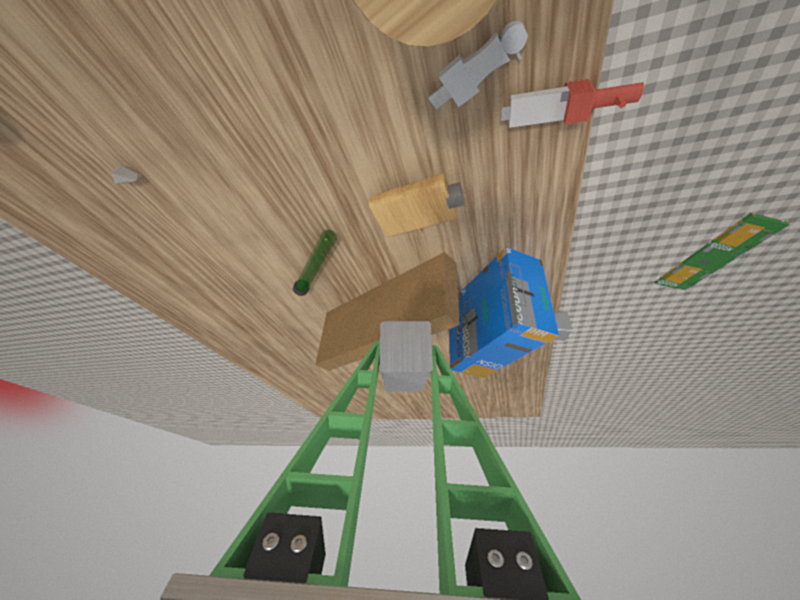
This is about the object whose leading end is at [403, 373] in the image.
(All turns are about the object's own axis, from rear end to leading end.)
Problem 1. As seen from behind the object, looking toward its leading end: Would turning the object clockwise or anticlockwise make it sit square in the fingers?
clockwise
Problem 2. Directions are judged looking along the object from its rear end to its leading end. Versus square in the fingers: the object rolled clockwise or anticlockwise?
anticlockwise
